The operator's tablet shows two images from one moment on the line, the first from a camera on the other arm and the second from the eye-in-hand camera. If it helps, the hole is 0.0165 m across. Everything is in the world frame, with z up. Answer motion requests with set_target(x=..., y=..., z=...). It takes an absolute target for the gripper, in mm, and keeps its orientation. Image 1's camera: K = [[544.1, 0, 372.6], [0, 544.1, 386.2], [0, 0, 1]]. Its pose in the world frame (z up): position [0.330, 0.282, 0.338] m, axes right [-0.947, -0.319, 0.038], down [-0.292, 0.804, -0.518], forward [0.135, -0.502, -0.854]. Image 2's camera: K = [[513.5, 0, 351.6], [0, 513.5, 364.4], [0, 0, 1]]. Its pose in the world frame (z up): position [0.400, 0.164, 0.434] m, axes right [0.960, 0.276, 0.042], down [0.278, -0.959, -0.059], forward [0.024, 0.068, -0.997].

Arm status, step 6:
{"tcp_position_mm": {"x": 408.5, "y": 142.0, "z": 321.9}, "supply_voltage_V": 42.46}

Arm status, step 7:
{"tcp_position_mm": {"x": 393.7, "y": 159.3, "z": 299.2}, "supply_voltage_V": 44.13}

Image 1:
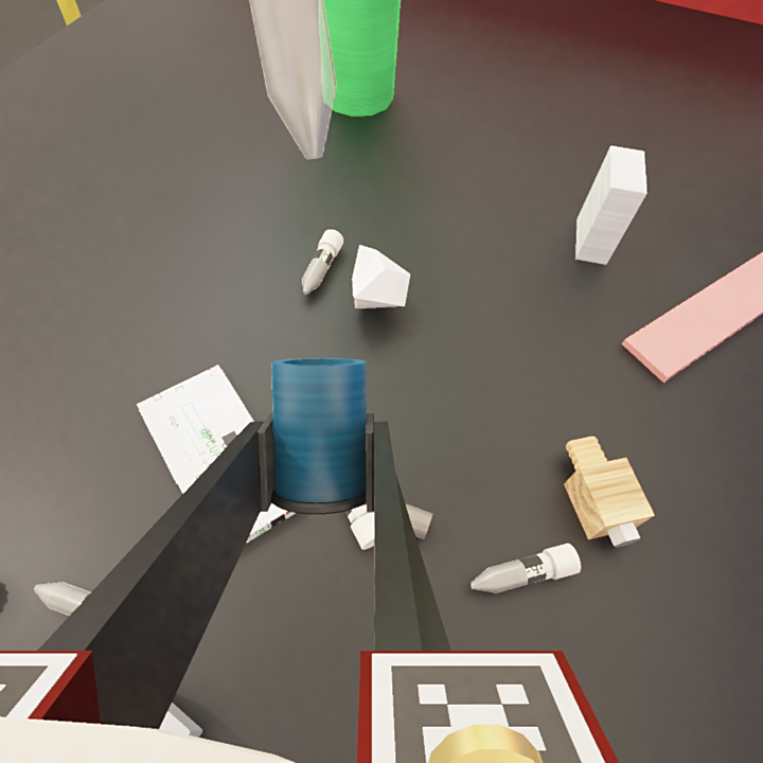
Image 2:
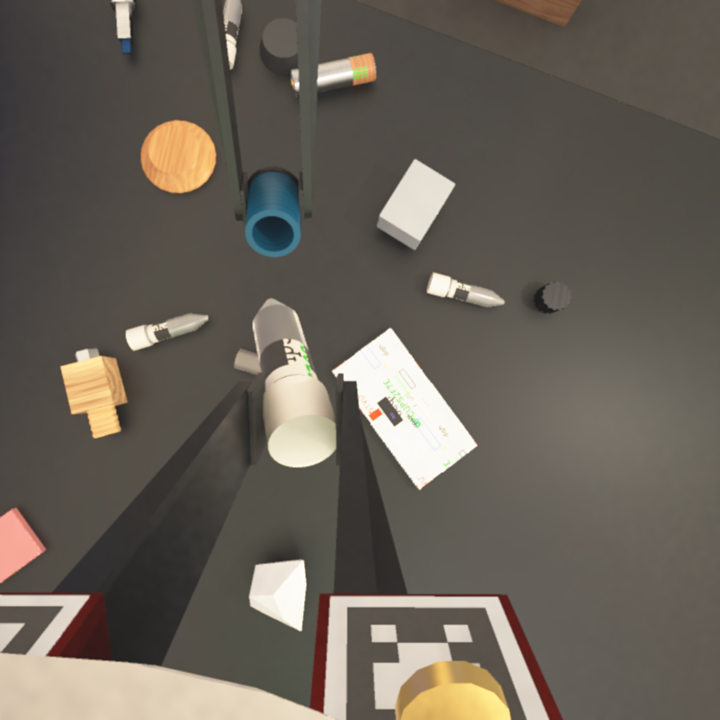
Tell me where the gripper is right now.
{"x": 393.7, "y": 159.3, "z": 299.2}
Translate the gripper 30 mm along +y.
set_target(x=393.7, y=189.3, z=299.2)
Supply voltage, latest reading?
44.13 V
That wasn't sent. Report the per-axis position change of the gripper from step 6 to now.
{"x": -14.8, "y": 17.3, "z": -22.7}
